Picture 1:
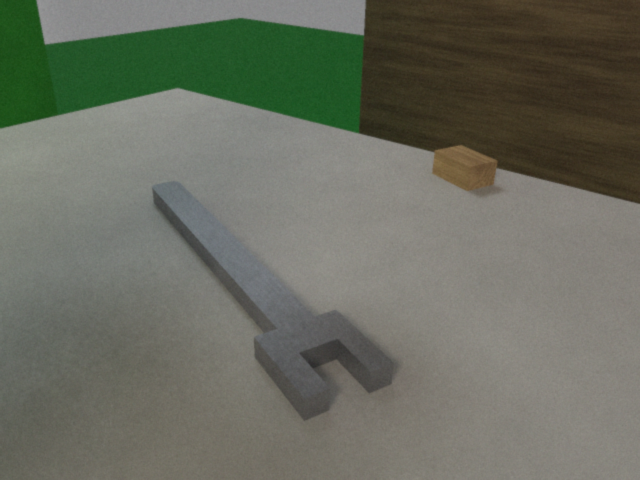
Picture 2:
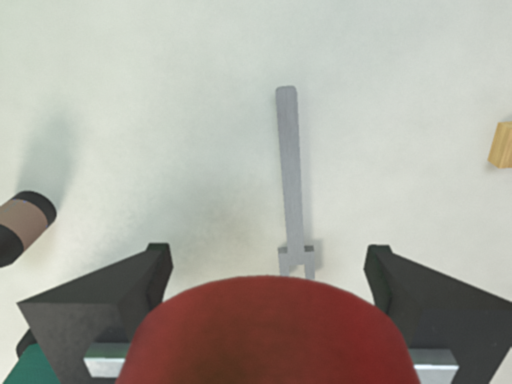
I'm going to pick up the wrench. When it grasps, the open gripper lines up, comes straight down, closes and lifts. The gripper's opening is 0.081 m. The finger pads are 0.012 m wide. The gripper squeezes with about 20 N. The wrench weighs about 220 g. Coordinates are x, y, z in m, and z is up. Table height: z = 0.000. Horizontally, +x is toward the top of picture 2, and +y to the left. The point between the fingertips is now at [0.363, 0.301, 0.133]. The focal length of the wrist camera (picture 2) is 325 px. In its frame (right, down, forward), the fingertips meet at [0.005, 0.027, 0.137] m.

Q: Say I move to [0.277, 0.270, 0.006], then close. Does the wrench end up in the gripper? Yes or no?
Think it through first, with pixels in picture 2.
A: Open fingertips: [255, 234] and [347, 235]
Their height above the table: 0.006 m
Way in: clear.
The fingers overlap it by 0.003 m from their tips.
Width at the pads: 0.016 m
Once gripped, the pads press on it about 5° from head-on.
Weight: about 220 g
Center of mass: [293, 206], 0.029 m horizontally from the middle of where it's gripped
The pads can hold that.
Answer: Yes

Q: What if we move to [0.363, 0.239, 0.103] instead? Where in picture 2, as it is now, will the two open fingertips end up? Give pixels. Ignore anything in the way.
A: [310, 217] and [476, 218]

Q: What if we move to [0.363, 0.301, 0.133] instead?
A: [172, 255] and [365, 257]
